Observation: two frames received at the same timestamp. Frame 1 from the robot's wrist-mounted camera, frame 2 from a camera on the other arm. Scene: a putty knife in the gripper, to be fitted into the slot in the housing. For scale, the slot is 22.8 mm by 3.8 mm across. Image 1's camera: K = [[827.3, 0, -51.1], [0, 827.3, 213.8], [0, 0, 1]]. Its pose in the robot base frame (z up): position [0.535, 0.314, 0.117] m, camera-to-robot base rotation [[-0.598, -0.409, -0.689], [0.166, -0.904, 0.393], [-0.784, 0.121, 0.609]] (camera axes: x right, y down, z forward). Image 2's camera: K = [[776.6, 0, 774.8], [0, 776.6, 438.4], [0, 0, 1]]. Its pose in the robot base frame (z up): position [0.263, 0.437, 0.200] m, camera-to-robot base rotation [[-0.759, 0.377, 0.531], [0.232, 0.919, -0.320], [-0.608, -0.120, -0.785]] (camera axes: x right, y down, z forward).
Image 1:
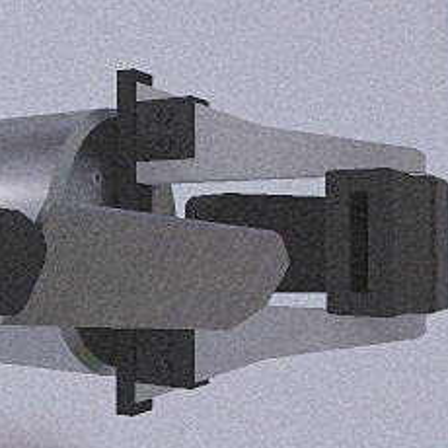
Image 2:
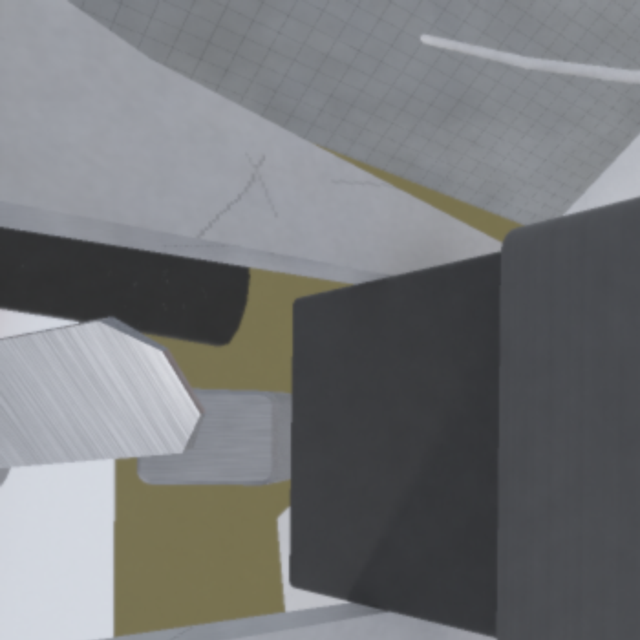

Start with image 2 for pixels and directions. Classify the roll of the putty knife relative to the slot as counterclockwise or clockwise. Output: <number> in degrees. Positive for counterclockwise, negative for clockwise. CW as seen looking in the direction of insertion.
-30
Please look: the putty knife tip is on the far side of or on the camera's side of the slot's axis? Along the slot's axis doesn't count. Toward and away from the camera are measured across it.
camera's side
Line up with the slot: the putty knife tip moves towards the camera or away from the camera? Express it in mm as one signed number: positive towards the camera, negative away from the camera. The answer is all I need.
-5
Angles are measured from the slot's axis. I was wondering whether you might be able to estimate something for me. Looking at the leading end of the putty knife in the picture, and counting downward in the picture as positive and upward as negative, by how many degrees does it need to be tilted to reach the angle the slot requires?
+2°
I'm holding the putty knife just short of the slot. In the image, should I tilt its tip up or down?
Down
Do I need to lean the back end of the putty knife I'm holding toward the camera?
No.
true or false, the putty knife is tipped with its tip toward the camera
false
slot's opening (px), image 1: (358, 242)
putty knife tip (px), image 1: (276, 283)
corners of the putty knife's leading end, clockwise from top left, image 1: (286, 260), (290, 263), (266, 305), (262, 303)
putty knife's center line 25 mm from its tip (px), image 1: (194, 276)
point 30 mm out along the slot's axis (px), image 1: (317, 241)
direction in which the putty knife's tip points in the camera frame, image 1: [0.81, 0.09, 0.58]
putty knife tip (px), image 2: (184, 382)
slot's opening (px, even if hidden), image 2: (354, 443)
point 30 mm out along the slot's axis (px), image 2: (249, 442)
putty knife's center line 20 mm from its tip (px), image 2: (97, 394)
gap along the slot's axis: 36 mm
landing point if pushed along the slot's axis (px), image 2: (303, 369)
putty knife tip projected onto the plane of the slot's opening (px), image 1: (331, 278)
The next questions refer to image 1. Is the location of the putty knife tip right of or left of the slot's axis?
left
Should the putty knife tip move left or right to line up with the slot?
right
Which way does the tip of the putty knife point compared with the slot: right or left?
Right
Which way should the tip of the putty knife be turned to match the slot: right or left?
Left
